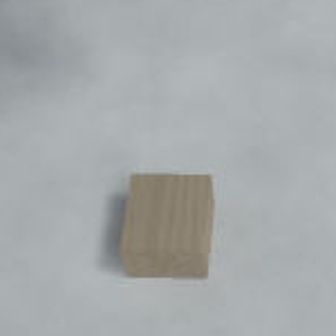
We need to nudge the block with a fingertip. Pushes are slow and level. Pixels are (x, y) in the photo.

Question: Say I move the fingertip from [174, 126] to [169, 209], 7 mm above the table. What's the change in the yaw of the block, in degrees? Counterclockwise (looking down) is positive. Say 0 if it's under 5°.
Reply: 0
